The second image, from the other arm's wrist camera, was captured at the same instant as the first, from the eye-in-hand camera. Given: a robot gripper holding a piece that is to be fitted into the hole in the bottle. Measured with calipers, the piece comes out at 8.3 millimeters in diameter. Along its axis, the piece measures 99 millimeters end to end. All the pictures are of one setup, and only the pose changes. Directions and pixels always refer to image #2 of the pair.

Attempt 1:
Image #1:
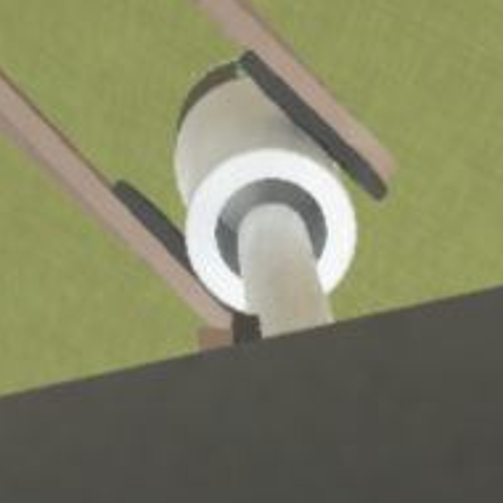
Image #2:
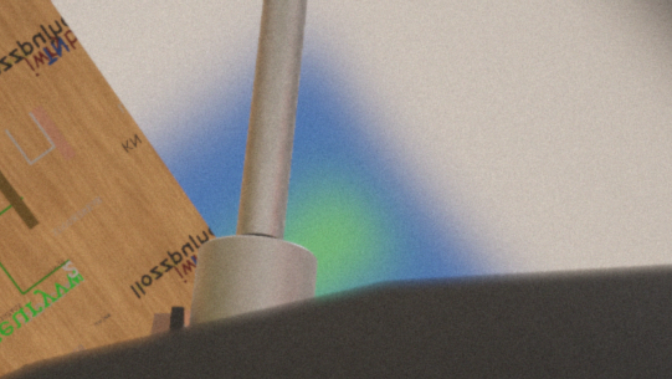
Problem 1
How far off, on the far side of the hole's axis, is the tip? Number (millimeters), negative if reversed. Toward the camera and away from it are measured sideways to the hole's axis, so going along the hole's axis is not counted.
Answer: 0

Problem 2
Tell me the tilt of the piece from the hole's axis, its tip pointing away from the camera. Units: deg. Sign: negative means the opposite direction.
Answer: 0

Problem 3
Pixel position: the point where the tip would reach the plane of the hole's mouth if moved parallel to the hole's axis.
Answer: (257, 255)

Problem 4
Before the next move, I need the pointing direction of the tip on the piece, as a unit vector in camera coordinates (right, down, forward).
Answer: [-0.13, 0.96, -0.24]

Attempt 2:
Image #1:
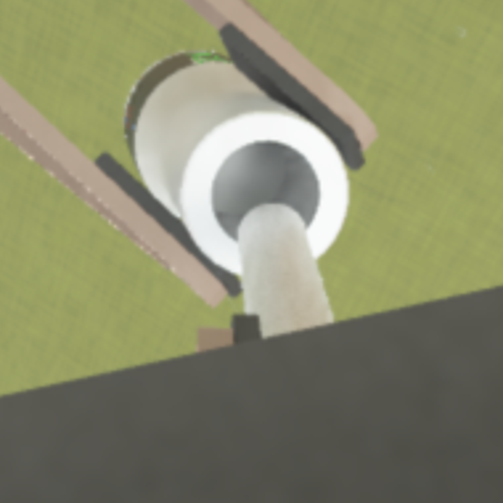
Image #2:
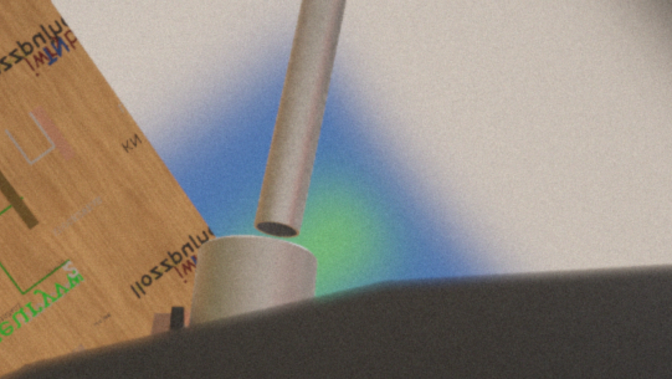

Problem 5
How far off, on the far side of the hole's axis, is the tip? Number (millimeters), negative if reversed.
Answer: +3

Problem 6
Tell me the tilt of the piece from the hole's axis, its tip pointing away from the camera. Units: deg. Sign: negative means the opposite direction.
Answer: +2

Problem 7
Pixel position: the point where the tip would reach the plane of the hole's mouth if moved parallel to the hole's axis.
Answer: (273, 262)

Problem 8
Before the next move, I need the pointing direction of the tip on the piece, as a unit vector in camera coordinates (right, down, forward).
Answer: [-0.22, 0.96, -0.20]

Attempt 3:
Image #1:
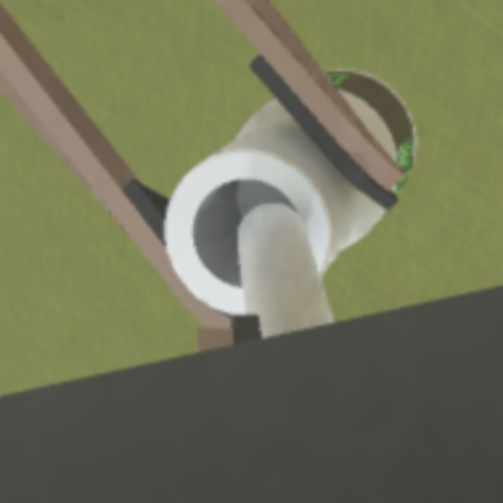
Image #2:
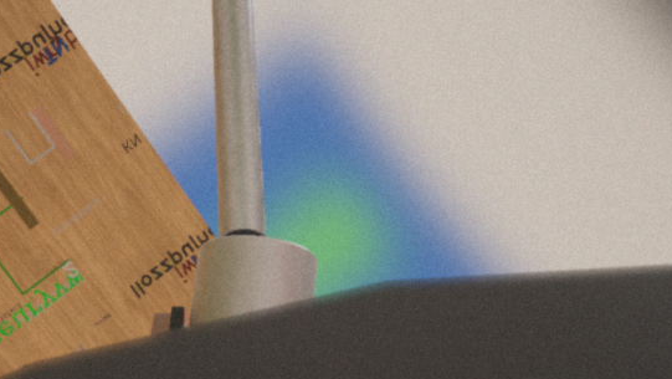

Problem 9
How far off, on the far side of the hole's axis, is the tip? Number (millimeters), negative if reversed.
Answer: +2

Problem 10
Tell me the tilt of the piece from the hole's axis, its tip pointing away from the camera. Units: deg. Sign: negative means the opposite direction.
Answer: -9

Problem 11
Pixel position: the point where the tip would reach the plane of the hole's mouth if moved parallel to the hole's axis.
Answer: (240, 257)

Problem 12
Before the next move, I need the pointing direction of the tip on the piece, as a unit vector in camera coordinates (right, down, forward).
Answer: [0.01, 0.92, -0.40]
